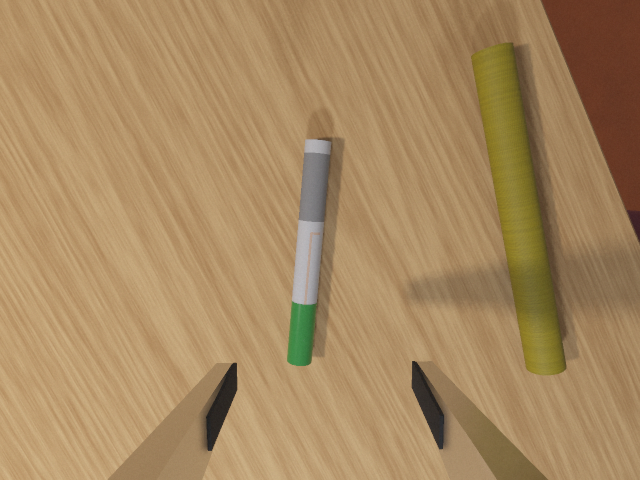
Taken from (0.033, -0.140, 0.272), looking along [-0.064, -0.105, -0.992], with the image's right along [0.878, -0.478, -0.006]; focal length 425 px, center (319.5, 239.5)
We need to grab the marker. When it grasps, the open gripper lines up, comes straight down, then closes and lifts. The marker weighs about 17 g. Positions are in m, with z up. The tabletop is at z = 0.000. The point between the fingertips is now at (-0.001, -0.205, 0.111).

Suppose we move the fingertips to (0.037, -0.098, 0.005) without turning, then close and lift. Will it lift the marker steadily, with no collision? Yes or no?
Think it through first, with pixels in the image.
Open fingertips: (238, 124) and (350, 123)
Their height above the table: 0.005 m
Way in: clear.
Between the pads: nothing. They close 0.004 m to the side of it.
Answer: No

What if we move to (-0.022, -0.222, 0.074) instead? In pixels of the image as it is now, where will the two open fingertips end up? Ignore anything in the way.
(233, 390) and (374, 389)

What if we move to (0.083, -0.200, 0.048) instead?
(393, 242) and (523, 241)

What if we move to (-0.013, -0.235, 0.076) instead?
(261, 406) and (402, 404)

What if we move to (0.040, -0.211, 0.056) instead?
(332, 301) and (465, 300)

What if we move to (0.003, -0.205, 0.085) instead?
(256, 346) and (407, 345)

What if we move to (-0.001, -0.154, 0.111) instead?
(170, 263) and (350, 261)

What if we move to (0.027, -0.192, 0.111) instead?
(284, 313) and (462, 311)

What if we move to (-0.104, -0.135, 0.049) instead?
(30, 301) and (158, 300)
